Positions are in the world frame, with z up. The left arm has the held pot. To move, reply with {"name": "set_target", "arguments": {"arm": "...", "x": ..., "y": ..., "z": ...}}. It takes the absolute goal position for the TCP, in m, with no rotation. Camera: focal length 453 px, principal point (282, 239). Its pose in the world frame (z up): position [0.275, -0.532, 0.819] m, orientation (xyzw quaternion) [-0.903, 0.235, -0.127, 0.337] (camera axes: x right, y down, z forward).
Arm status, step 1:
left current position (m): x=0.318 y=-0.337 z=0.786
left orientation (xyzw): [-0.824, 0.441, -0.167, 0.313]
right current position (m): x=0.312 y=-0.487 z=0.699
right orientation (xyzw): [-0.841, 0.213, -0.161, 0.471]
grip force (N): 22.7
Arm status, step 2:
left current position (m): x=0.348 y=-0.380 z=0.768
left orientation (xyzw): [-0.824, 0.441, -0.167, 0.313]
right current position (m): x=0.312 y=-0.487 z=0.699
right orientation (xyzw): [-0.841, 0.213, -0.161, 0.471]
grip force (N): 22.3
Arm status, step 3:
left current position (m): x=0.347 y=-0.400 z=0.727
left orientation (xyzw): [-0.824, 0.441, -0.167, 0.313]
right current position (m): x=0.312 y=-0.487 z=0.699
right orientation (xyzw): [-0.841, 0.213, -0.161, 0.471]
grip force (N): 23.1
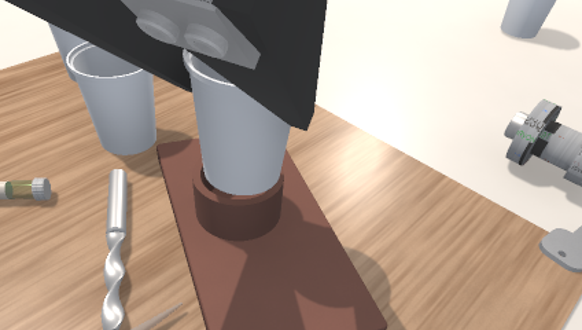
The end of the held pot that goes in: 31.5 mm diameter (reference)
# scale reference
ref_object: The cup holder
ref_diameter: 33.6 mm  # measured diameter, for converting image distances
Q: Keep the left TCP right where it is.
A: {"name": "set_target", "arguments": {"arm": "left", "x": 0.347, "y": -0.400, "z": 0.727}}
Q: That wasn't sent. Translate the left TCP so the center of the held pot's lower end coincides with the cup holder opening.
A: {"name": "set_target", "arguments": {"arm": "left", "x": 0.350, "y": -0.392, "z": 0.718}}
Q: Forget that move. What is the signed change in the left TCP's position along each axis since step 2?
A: x=-0.001 y=-0.020 z=-0.041
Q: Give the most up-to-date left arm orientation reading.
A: [-0.824, 0.441, -0.167, 0.313]
